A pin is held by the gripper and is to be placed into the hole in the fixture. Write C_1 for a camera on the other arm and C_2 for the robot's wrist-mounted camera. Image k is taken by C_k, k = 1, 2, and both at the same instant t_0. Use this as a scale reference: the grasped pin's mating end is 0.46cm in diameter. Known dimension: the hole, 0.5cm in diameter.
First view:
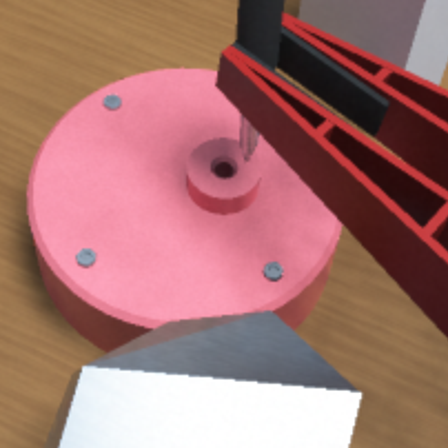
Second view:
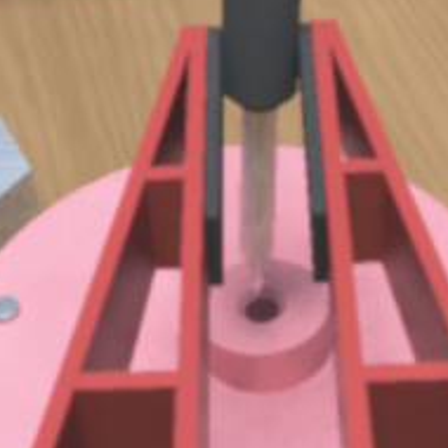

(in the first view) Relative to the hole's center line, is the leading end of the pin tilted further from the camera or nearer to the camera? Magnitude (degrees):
8° nearer

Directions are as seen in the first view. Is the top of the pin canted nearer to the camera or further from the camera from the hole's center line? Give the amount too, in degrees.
8° further

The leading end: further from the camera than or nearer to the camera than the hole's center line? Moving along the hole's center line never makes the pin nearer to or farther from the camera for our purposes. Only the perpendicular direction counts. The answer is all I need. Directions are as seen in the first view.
Nearer
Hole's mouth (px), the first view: (224, 167)
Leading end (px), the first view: (246, 161)
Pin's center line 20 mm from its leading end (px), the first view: (252, 101)
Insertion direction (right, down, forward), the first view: [-0.08, 0.57, 0.81]
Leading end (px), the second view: (256, 292)
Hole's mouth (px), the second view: (261, 304)
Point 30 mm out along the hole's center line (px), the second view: (240, 135)
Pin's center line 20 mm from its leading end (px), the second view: (258, 166)
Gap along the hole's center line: 9 mm
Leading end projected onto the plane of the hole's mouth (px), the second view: (262, 339)
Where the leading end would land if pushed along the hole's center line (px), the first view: (244, 182)
